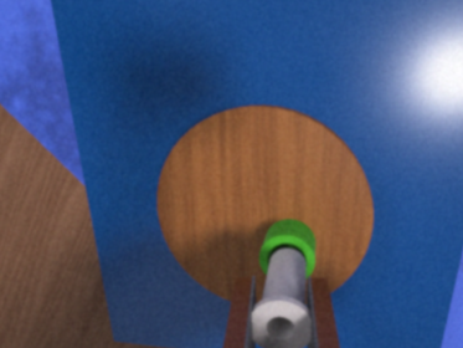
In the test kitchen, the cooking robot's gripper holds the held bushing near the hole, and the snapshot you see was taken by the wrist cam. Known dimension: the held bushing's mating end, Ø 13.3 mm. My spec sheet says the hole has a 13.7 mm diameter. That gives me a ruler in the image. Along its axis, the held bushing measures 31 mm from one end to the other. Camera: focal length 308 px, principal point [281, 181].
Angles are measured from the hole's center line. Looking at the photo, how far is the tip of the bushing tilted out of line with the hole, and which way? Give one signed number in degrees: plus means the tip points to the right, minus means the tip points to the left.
-2.4°
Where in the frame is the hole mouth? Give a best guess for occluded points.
[286, 260]
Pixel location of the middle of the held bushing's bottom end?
[287, 264]
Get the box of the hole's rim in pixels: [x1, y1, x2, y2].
[268, 244, 305, 276]
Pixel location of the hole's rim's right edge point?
[304, 264]
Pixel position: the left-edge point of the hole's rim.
[268, 256]
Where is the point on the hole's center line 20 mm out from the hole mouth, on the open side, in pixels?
[279, 295]
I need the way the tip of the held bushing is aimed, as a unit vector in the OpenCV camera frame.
[0.08, -0.30, 0.95]
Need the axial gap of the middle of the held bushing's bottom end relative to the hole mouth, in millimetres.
1.5
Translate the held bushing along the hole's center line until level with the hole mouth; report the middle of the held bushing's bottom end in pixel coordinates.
[288, 262]
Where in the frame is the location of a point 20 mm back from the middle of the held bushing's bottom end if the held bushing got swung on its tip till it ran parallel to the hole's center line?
[280, 300]
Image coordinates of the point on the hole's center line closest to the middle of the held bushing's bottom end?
[286, 262]
